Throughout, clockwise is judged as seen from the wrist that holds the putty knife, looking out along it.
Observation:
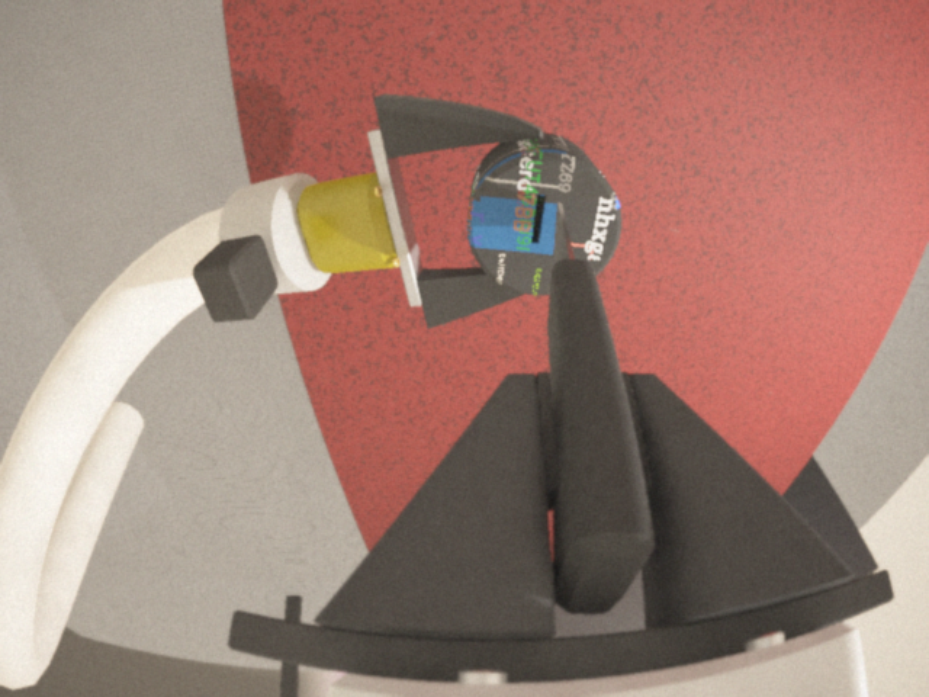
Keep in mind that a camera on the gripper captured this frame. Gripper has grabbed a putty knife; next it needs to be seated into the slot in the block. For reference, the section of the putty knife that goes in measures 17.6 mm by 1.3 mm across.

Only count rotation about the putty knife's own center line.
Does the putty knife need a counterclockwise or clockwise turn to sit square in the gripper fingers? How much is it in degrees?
0.1 degrees counterclockwise
